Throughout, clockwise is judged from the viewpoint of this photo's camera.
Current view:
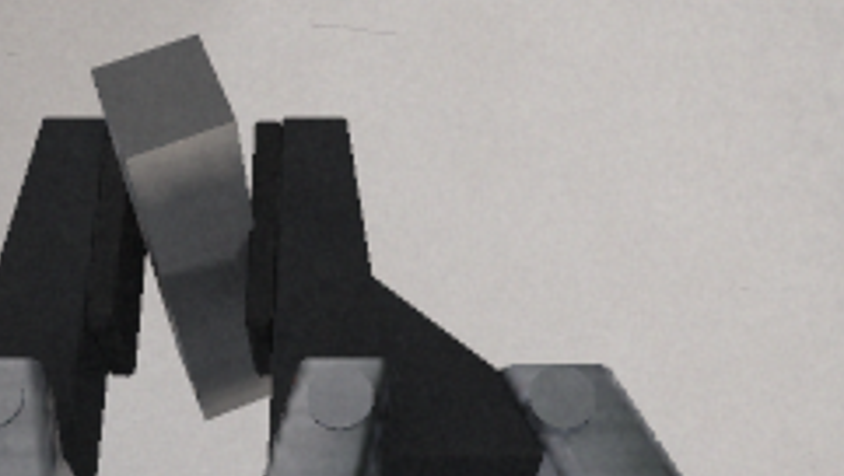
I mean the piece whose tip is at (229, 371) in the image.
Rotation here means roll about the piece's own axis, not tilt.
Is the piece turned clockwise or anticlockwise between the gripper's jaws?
Anticlockwise
